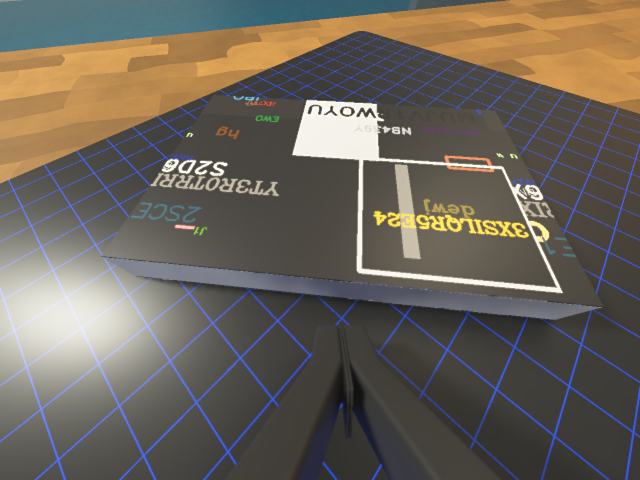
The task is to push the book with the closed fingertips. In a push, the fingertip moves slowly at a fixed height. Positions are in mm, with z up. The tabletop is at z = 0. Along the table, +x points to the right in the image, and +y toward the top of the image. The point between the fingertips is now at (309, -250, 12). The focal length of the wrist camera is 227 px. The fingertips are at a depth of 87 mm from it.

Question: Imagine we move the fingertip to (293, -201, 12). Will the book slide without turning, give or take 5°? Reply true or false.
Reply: false

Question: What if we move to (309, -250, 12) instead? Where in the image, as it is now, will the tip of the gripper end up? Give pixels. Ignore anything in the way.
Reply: (340, 342)

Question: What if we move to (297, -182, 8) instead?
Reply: (312, 211)
